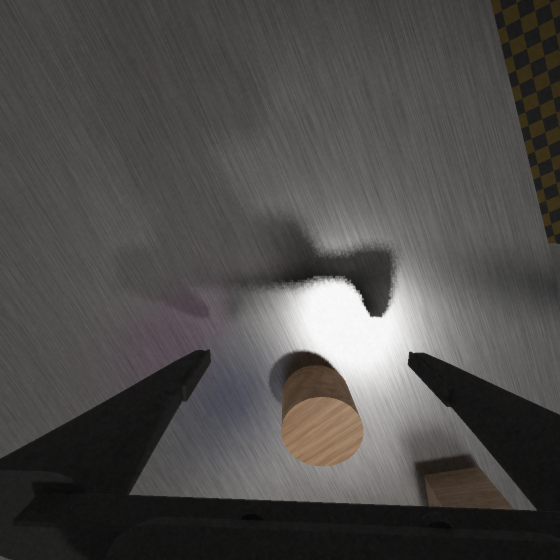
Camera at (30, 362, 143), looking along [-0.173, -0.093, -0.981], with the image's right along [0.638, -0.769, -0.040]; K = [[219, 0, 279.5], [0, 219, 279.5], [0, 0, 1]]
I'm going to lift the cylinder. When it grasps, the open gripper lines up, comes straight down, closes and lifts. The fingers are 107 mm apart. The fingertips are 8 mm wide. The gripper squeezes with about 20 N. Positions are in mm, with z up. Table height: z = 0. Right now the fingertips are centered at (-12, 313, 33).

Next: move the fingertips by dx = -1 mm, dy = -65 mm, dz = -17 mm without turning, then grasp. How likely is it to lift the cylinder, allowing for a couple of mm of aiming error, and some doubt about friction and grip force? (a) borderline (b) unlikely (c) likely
b
